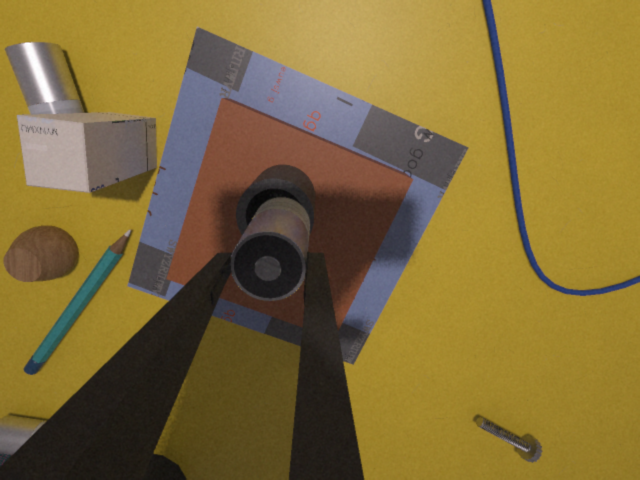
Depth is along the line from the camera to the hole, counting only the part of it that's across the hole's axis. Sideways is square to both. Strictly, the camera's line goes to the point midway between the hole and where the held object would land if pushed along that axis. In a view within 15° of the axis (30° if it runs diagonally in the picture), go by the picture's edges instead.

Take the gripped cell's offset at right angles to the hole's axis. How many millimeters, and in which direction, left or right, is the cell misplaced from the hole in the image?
4.2 mm, right

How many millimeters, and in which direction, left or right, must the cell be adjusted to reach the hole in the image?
4.2 mm, left

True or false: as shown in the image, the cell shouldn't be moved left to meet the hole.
False

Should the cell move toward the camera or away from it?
toward
